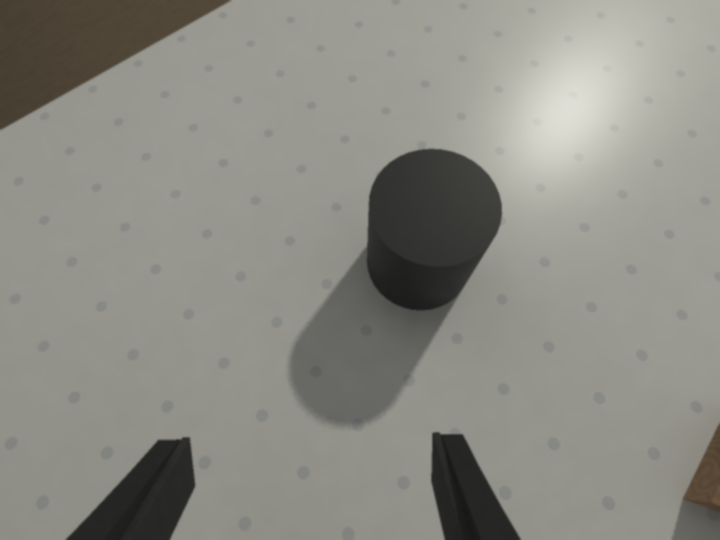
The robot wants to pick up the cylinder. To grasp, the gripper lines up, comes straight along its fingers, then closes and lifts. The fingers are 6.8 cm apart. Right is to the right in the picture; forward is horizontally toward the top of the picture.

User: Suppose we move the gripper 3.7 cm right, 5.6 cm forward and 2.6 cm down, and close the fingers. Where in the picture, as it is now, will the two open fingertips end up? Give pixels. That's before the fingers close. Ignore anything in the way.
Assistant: (331, 301) and (510, 298)

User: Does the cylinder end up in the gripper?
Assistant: No.
